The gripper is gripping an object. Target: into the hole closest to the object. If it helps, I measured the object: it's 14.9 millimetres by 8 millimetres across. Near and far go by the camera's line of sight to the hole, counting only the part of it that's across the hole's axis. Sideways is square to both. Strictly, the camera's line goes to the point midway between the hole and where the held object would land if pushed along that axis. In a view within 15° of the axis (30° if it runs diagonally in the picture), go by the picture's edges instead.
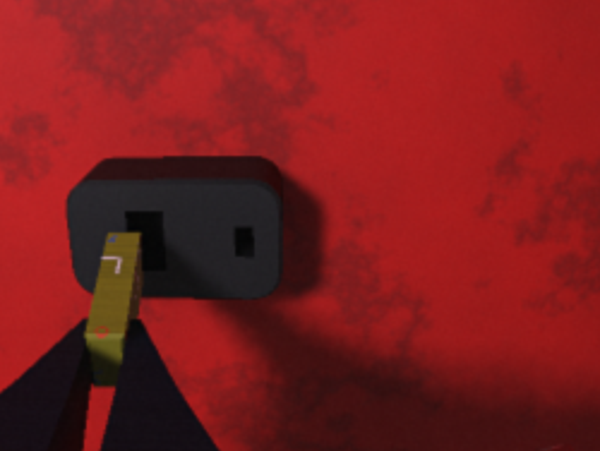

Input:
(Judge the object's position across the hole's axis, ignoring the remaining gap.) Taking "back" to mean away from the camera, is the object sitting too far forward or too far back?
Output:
too far back
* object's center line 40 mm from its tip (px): (108, 358)
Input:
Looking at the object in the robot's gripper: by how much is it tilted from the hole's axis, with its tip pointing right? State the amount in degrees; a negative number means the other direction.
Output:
-10
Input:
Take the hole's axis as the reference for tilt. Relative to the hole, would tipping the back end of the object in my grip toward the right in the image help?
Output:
No
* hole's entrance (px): (145, 241)
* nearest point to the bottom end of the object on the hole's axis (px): (142, 248)
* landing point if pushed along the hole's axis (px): (130, 248)
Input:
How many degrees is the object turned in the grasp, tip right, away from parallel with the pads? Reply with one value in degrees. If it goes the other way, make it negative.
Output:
0
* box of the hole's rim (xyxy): [124, 211, 166, 271]
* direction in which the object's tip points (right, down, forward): [0.00, -0.47, 0.88]
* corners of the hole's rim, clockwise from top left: (124, 211), (162, 211), (166, 271), (130, 270)
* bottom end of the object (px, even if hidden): (126, 255)
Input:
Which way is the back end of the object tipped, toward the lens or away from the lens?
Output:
Away from the lens
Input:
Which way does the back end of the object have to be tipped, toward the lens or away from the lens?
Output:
Toward the lens
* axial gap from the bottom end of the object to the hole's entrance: 4.9 mm
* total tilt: 11°
